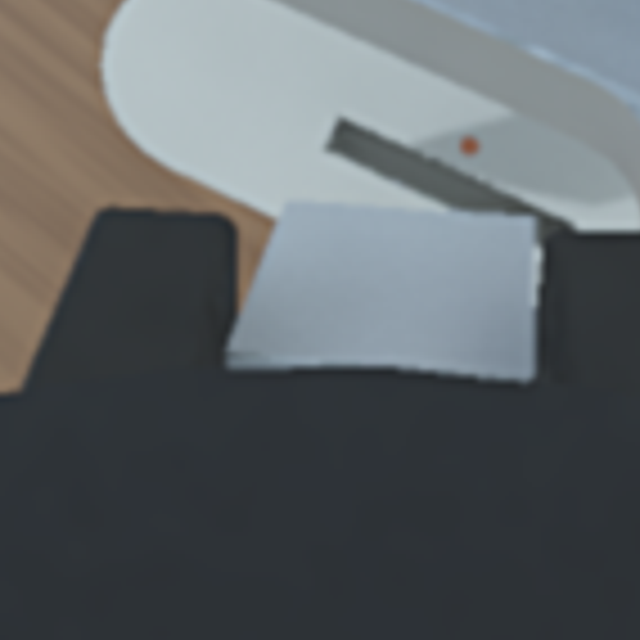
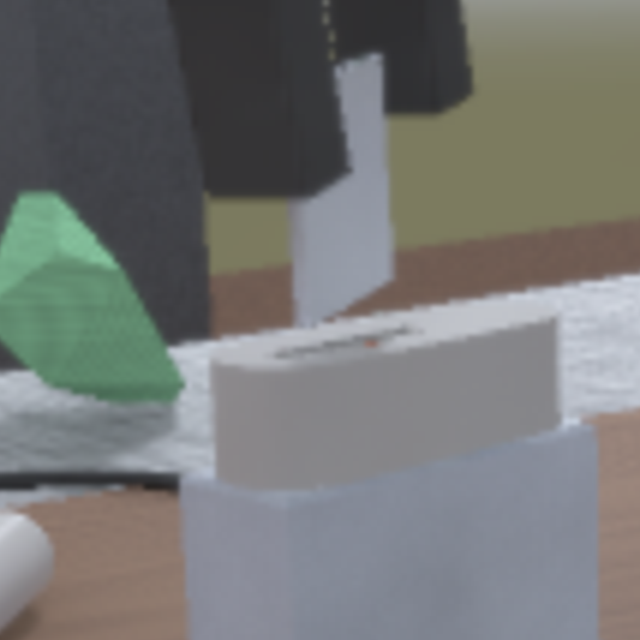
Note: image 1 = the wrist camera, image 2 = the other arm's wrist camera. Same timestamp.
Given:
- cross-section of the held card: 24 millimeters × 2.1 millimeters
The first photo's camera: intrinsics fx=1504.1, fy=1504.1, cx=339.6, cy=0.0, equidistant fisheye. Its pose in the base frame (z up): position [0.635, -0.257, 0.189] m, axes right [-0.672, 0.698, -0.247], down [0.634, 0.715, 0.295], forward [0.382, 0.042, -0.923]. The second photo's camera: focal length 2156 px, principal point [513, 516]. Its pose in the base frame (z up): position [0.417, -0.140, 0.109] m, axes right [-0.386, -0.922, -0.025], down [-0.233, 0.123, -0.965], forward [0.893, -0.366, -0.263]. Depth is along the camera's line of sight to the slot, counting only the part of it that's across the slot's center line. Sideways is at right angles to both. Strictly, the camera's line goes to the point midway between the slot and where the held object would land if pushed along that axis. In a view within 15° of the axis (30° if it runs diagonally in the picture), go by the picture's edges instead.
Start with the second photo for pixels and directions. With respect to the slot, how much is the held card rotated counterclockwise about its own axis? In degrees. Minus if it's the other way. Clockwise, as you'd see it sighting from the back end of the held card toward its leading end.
+19.7
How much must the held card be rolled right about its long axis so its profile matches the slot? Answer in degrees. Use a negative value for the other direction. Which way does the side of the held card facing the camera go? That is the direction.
-19.7
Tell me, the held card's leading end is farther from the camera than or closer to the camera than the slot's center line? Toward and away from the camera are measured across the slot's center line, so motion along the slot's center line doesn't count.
Farther
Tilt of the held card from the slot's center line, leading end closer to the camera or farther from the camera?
Farther
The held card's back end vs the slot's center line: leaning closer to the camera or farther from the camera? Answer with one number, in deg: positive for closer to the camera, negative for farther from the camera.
+7.9
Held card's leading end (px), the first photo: [409, 217]
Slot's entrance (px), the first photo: [450, 187]
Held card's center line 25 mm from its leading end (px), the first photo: [385, 336]
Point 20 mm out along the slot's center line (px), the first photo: [408, 281]
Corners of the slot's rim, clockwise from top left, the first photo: [338, 115], [577, 225], [560, 258], [324, 149]
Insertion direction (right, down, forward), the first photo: [0.25, -0.29, 0.92]
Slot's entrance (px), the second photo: [346, 341]
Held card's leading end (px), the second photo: [346, 303]
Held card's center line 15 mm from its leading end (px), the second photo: [339, 197]
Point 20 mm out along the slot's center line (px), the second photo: [339, 195]
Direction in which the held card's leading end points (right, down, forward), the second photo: [0.03, 0.92, 0.39]
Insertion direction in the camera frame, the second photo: [0.02, 0.96, 0.26]
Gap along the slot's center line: 0.0048 m
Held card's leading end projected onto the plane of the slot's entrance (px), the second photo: [348, 337]
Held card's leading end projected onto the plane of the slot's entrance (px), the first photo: [418, 197]
